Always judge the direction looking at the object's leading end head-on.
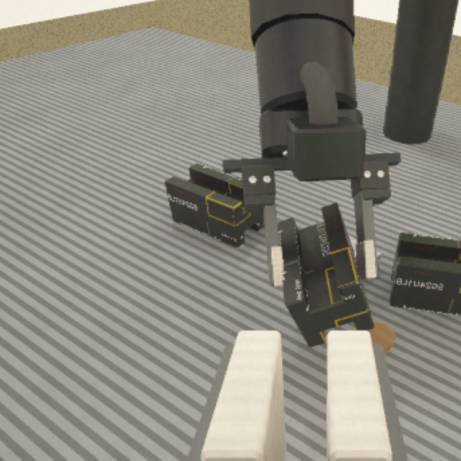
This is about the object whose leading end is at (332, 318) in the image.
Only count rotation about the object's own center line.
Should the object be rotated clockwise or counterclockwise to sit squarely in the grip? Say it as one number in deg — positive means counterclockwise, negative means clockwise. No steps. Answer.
-20
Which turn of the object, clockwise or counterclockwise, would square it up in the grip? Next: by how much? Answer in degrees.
clockwise, 20 degrees
